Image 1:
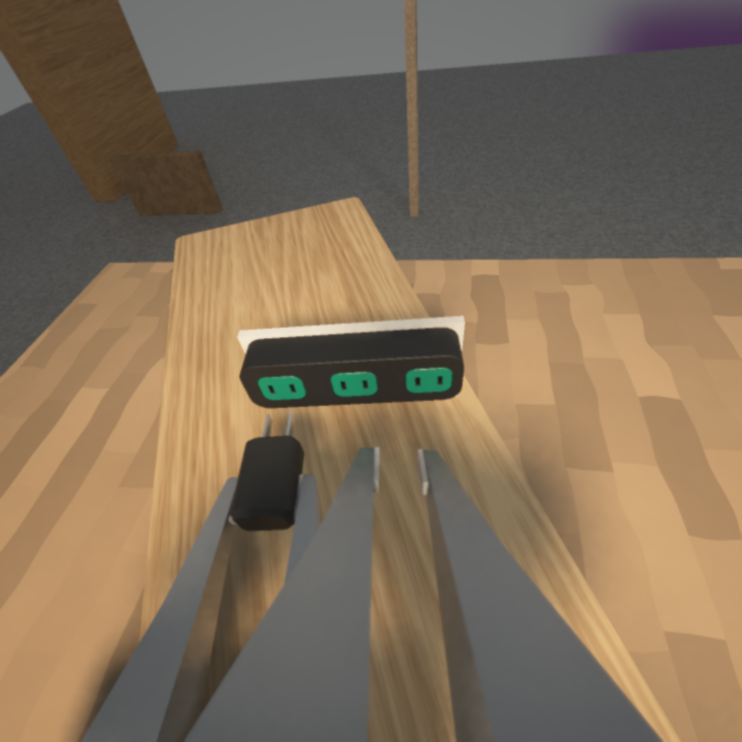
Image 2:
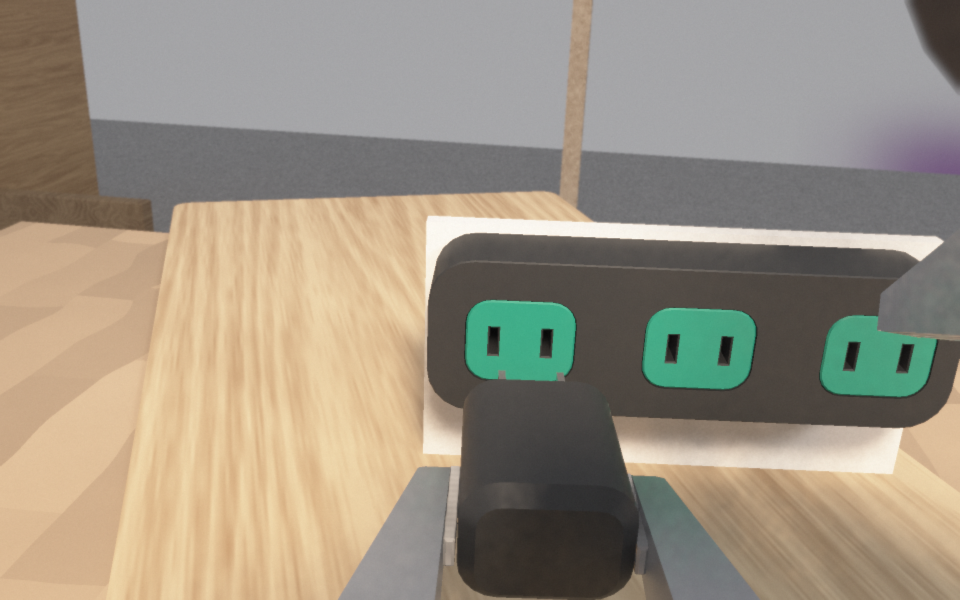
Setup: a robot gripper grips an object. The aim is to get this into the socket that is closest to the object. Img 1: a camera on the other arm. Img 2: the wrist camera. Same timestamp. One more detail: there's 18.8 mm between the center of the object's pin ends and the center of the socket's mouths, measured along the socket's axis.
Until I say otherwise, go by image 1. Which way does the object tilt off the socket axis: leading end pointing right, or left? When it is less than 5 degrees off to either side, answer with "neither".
neither
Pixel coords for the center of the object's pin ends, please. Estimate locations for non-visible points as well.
(280, 416)
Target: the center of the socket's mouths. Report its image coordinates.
(282, 388)
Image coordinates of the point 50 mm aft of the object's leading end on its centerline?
(266, 502)
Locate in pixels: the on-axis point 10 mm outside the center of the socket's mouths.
(279, 402)
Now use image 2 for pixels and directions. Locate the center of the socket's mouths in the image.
(520, 342)
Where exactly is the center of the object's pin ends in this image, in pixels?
(530, 383)
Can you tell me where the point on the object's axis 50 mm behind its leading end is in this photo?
(544, 516)
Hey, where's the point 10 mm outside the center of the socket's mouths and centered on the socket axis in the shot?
(520, 360)
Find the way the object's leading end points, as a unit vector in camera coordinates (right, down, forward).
[0.00, -0.36, 0.93]
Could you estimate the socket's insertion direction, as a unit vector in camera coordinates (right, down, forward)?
[0.02, -0.36, 0.93]
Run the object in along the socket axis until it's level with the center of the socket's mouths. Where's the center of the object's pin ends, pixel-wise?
(527, 348)
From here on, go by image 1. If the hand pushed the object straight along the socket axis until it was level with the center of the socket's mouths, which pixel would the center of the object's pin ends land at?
(286, 390)
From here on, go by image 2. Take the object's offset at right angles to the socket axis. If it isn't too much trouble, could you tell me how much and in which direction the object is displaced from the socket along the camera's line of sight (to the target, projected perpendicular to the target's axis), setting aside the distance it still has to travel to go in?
1.7 mm away from the camera
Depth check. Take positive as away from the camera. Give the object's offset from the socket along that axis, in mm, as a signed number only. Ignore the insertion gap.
+1.7
